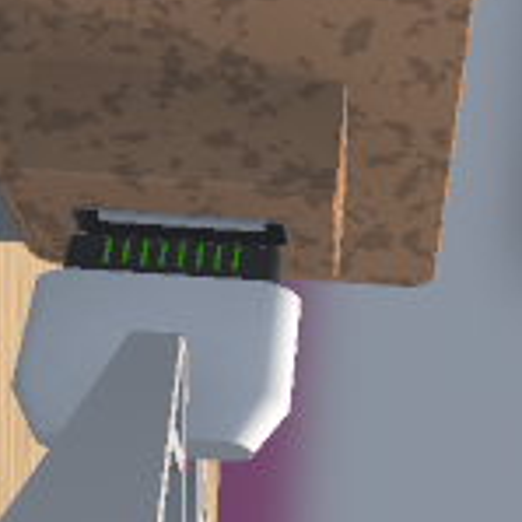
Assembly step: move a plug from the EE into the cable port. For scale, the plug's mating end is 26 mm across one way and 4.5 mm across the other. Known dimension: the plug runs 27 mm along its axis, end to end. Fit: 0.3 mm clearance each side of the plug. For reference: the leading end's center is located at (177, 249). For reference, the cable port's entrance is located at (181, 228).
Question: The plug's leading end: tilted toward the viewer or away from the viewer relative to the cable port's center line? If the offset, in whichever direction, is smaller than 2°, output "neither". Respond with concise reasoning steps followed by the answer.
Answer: Leading end at (177, 249)
10 mm back along its center line: (166, 318)
If it were straight, that would be at (166, 316)
The difference has a component of 2.1 px away from the viewer
At about 4.26 px/mm, that's 2.1 / 4.26 = 0.5 mm
Its tail end leans asin(0.5 / 10) = 3° that way, so its leading end points toward the viewer
Answer: Toward
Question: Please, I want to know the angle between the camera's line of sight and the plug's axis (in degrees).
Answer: 58°
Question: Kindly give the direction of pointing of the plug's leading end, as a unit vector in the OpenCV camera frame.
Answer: [0.03, -0.90, 0.43]
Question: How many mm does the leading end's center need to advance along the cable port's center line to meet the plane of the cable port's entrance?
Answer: 3.3 mm
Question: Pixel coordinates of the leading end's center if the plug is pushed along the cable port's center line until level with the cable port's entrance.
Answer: (181, 228)
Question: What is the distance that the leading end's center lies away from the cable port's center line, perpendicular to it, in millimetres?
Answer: 0.1 mm
